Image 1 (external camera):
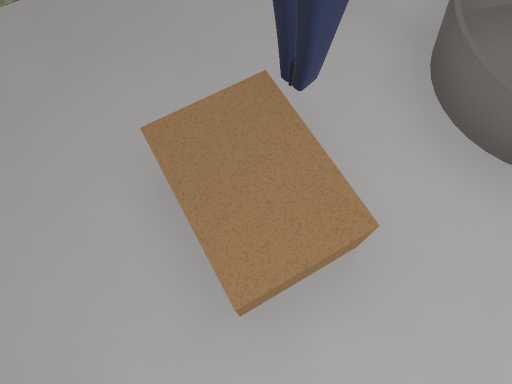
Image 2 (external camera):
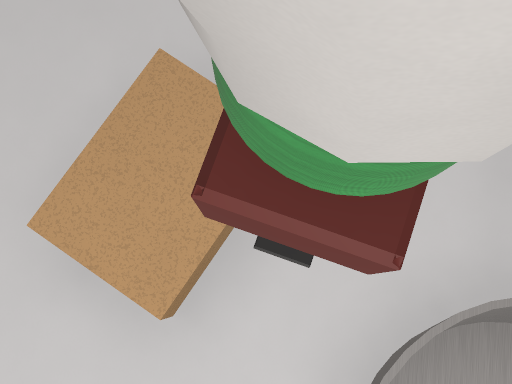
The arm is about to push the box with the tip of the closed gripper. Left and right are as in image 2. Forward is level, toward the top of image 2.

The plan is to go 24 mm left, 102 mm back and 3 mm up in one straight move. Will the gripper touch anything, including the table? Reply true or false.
false
